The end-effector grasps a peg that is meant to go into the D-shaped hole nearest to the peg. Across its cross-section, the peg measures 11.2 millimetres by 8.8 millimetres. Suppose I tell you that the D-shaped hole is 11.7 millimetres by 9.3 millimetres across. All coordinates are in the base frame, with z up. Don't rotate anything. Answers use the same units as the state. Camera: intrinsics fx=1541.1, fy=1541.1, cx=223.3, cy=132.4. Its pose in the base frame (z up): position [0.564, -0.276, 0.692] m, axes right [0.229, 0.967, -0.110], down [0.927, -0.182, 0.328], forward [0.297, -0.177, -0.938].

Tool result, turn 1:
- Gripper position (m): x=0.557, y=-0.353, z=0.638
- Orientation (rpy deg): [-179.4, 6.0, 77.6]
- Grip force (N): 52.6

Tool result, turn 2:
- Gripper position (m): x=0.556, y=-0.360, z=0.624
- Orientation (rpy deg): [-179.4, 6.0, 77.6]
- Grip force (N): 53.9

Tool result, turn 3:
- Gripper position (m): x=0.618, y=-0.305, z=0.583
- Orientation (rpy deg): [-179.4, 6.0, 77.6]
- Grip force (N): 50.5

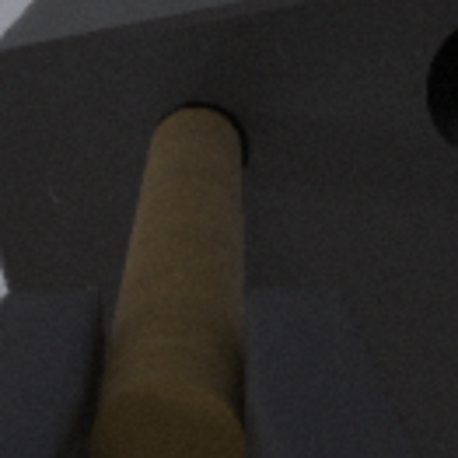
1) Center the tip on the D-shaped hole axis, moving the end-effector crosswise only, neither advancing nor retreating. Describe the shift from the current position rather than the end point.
x=0.000, y=0.001, z=0.000

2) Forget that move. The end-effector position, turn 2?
x=0.556, y=-0.360, z=0.624

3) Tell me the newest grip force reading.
50.5 N
